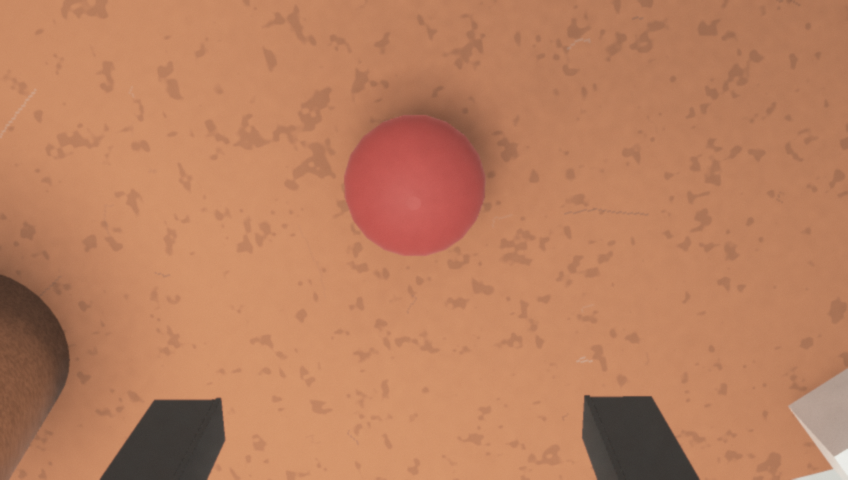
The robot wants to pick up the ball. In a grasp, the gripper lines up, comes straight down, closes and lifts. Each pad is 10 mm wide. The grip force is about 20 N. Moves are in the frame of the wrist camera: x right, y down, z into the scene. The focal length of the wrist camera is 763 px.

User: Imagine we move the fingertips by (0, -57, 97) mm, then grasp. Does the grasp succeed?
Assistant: Yes

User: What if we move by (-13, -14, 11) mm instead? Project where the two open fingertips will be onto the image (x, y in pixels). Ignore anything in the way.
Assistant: (178, 340) and (512, 337)
